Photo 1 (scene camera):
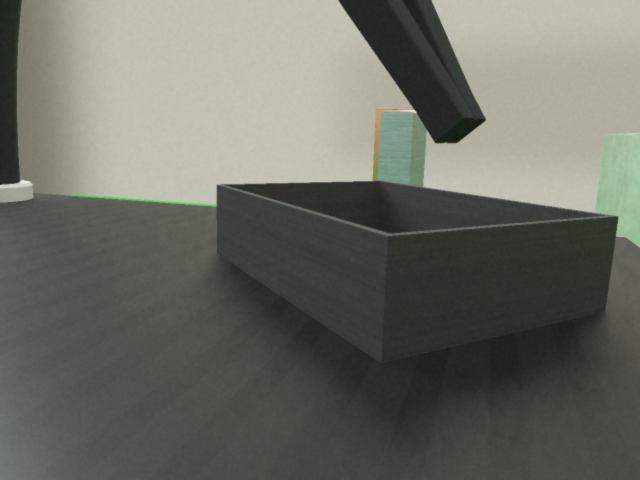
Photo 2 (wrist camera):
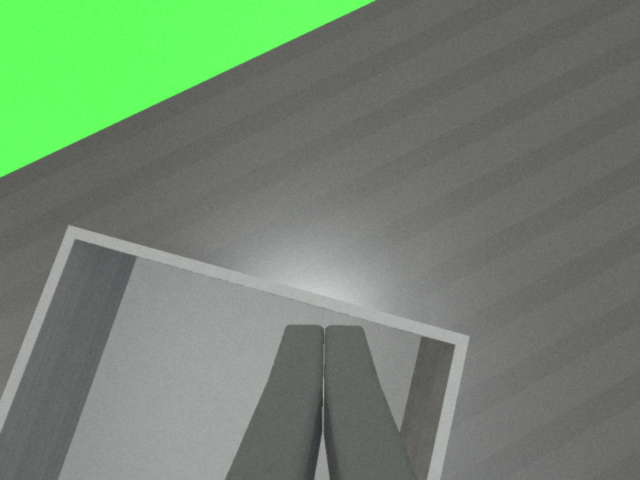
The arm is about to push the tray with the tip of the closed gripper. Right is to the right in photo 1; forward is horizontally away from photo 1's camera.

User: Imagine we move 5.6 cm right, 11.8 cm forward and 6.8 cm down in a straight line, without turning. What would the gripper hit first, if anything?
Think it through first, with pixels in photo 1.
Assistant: Path of the gripper's tip: (460, 131) to (488, 236)
Height above the table: 9.2 cm to 2.4 cm
After 11.9 cm, a finger hits the tray at (492, 198).
Answer: The tray
